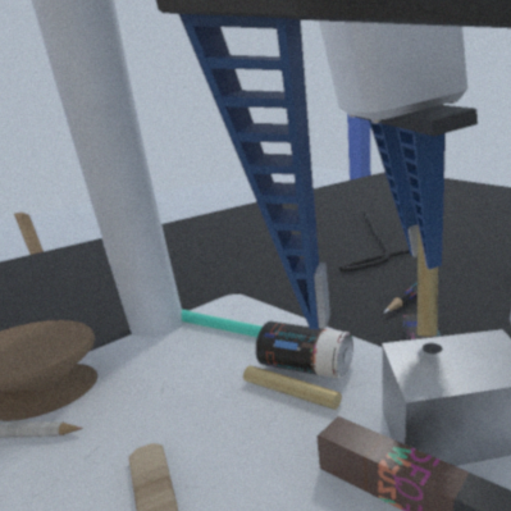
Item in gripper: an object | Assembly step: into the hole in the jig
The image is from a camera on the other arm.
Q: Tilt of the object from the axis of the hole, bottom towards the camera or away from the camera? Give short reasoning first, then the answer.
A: If it were straight, the object would be seen about 60° from end-on
It's seen about 77° from end-on
Its back end leans 77 - 60 = 17° away from the camera, so its bottom points towards the camera
Final answer: Towards
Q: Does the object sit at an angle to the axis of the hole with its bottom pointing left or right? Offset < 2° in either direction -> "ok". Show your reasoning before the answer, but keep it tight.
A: Bottom at [427, 333]
30 mm back along its center line: [427, 282]
If it were straight, that would be at [429, 286]
The difference has a component of 2.7 px left
At about 1.8 px/mm, that's 2.7 / 1.8 = 1.5 mm
Its back end leans asin(1.5 / 30) = 3° that way, so its bottom points right
Final answer: Right
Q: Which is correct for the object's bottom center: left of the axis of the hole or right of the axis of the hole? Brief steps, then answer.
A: Bottom at [427, 333], hole at [432, 348]
Gap along the axis ≈ 9.0 mm
Pushed straight in, it lands at [426, 347]
Its miss has a component of 5.9 px left
Scale that way ≈ 1.7 px/mm
Offset = 5.9 / 1.7 = 3.5 mm
Final answer: Left
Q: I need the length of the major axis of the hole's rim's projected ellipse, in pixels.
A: 21 px
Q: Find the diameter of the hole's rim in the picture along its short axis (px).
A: 11 px
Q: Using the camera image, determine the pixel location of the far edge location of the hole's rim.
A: [432, 342]
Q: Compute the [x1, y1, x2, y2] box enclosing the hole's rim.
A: [421, 342, 442, 354]
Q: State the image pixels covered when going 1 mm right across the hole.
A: 1.7
